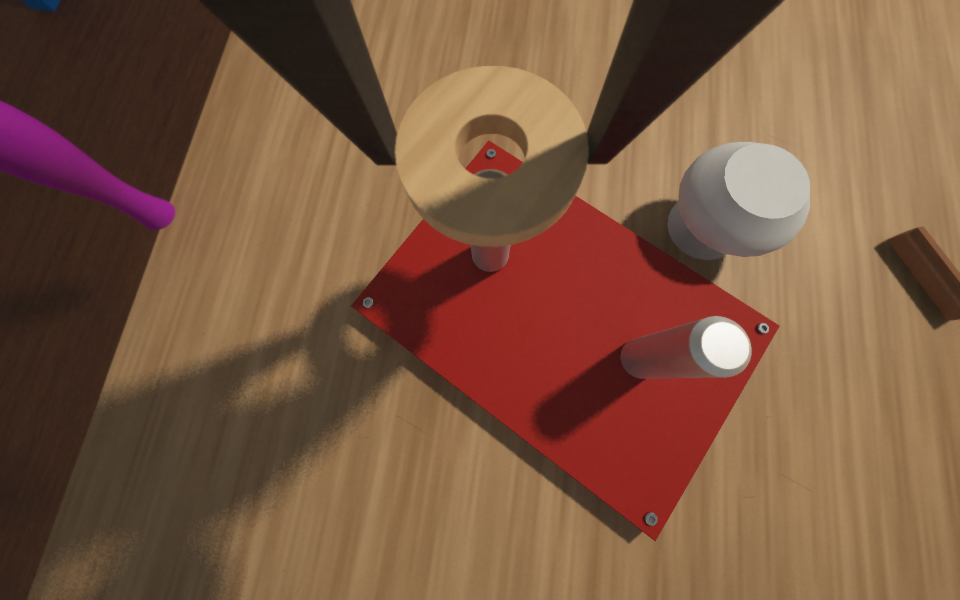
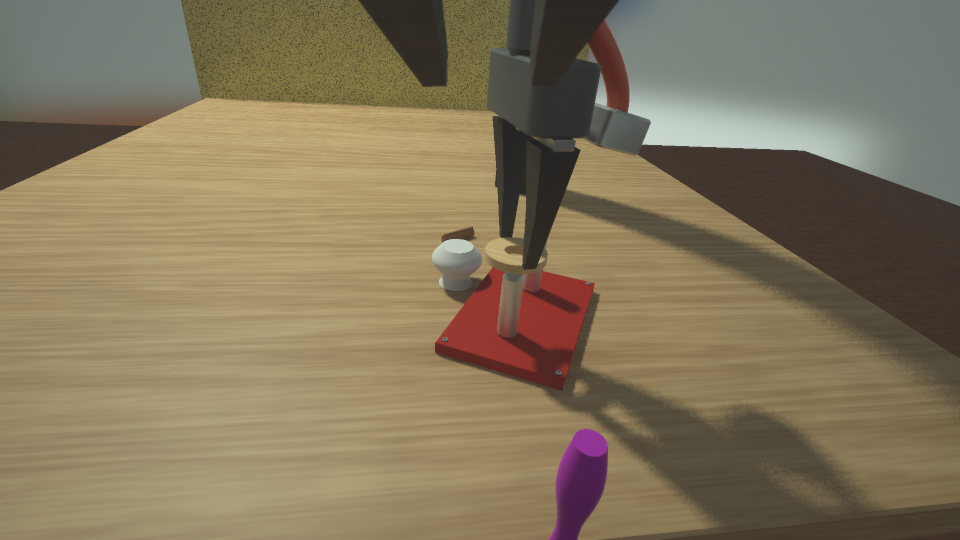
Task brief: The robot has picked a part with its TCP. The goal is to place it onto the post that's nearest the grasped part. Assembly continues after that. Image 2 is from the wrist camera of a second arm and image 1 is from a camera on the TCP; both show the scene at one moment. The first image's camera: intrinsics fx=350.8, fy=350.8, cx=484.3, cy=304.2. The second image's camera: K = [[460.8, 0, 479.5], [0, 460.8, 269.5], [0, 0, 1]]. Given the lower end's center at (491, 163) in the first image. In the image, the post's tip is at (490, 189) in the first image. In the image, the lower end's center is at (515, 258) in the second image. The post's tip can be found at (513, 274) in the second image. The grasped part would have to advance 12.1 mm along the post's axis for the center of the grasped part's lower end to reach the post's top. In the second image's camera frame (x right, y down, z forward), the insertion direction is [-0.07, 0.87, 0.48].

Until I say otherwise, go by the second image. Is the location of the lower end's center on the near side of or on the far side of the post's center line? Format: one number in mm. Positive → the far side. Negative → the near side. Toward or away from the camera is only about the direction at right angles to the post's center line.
+0.3
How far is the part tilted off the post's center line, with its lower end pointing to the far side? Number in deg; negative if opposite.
0
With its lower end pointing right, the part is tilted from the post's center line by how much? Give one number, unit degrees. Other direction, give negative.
0
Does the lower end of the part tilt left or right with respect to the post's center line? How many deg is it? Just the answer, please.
0 degrees
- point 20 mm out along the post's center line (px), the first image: (489, 142)
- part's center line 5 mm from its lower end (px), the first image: (491, 150)
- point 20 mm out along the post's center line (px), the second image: (516, 249)
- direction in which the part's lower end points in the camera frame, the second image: [-0.07, 0.87, 0.48]
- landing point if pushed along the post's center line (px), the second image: (513, 273)
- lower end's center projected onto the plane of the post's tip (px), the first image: (491, 189)
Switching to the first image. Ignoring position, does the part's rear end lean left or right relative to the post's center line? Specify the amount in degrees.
0 degrees
